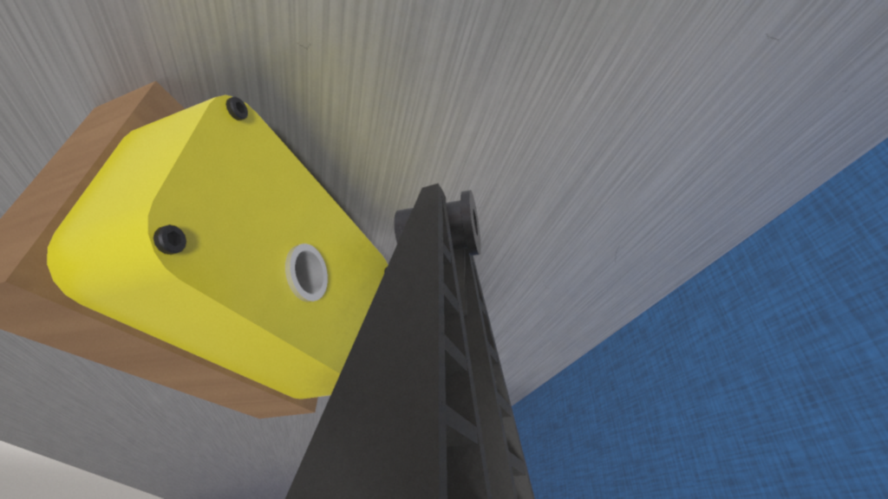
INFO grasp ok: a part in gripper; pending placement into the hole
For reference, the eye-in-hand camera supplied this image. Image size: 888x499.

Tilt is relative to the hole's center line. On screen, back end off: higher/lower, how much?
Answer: Lower, 5°
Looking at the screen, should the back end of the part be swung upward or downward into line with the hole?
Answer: upward
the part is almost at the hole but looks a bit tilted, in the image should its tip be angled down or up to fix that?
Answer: its tip should be angled down.
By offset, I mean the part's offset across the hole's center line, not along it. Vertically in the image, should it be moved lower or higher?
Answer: Lower
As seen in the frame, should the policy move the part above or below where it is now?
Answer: Below
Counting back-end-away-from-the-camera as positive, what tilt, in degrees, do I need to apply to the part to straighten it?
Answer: -7 degrees
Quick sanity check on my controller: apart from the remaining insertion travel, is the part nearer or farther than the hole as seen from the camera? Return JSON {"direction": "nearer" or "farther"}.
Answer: {"direction": "nearer"}
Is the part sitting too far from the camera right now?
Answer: No
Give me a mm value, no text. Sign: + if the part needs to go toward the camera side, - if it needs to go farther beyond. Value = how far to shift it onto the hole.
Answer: -4.3
